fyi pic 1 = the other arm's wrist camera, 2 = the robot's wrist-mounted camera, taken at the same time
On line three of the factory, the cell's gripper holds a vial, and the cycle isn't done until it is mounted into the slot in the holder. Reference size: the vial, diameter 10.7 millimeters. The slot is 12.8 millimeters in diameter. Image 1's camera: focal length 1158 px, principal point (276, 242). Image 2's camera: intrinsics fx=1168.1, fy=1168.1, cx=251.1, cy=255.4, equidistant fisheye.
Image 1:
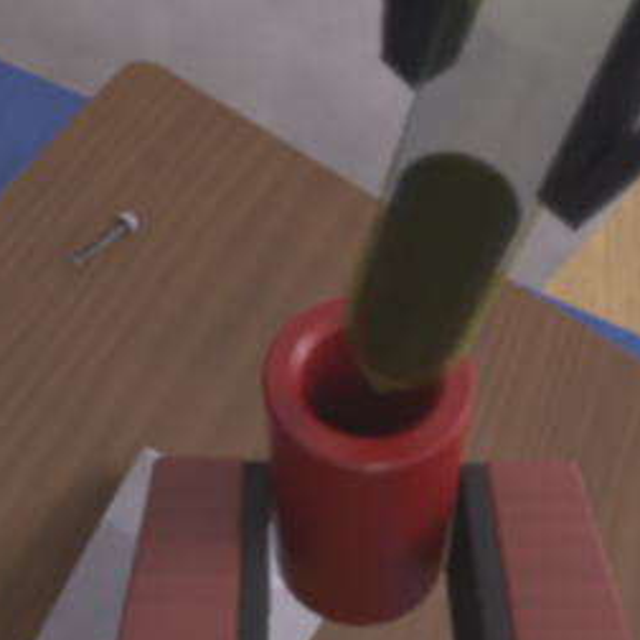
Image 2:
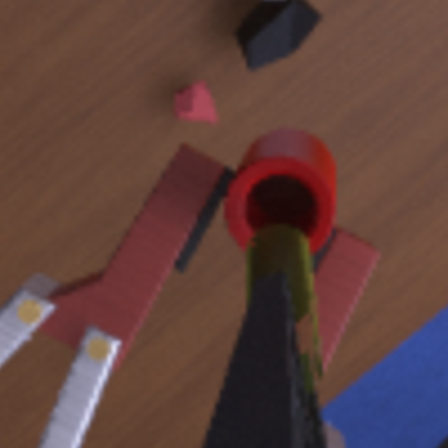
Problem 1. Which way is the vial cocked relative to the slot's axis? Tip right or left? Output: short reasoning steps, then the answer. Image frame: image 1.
Tip at (382, 378)
30 mm back along its center line: (468, 178)
If it were straight, that would be at (399, 135)
The difference has a component of 70.6 px right
At about 14.52 px/mm, that's 70.6 / 14.52 = 4.9 mm
Its back end leans asin(4.9 / 30) = 9° that way, so its tip points left
So: Left
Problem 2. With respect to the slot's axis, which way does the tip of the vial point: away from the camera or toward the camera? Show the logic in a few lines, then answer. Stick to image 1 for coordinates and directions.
Tip at (382, 378)
30 mm back along its center line: (468, 178)
If it were straight, that would be at (399, 135)
The difference has a component of 33.8 px toward the camera
At about 10.17 px/mm, that's 33.8 / 10.17 = 3.3 mm
Its back end leans asin(3.3 / 30) = 6° that way, so its tip points away from the camera
So: Away
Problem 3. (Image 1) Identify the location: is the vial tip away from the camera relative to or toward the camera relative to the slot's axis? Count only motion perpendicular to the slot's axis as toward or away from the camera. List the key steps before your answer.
Image 1: tip at (382, 378), slot at (367, 374)
Image 2: tip at (276, 230), slot at (279, 210)
Let g be the gap along the axis, d the offset away from image 1's camera, and s the offset to the right in image 1
s ≈ 1.4 mm
In image 1 it looks -0.3 mm out along the axis: 0.57 g + 0.82 d - 0.01 s = -0.3
In image 2 it looks 3.4 mm out along the axis: 0.22 g - 0.92 d + 0.34 s = 3.4
Solving: g = 3.0 mm, d = -2.5 mm
So: Toward
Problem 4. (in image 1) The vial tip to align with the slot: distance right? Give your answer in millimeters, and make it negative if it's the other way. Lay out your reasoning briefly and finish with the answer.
Tip at (382, 378), slot at (367, 374)
Gap along the axis ≈ 3.1 mm
Pushed straight in, it lands at (380, 397)
Its miss has a component of 14.8 px right
Scale that way ≈ 10.84 px/mm
Offset = 14.8 / 10.84 = 1.4 mm
So: -1.4
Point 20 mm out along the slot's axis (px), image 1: (375, 231)
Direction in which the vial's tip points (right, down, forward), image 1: [-0.12, 0.55, 0.83]
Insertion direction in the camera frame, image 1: [0.03, 0.66, 0.75]
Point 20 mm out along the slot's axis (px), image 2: (272, 237)
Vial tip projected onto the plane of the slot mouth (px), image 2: (277, 226)
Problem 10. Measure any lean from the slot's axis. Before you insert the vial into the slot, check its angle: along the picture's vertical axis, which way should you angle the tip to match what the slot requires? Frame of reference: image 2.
Down
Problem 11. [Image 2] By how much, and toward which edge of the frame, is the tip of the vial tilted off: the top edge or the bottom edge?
10° toward the top edge
